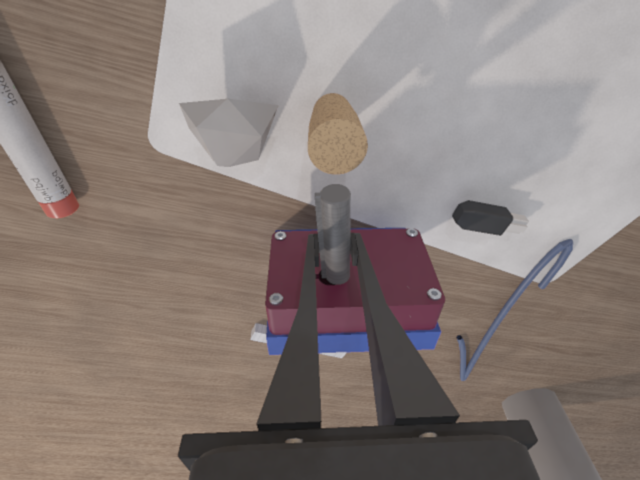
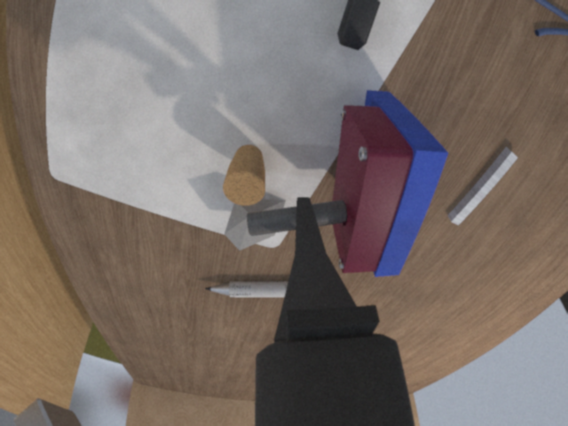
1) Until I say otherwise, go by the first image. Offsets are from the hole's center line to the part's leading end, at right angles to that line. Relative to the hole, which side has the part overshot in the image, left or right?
Right

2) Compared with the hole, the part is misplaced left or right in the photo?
Right

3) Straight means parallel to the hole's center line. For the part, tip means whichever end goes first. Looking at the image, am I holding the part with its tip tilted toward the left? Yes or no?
No

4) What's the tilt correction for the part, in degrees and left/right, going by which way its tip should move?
3° left

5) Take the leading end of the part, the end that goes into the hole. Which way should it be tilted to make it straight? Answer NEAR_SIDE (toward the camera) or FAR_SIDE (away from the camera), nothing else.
NEAR_SIDE
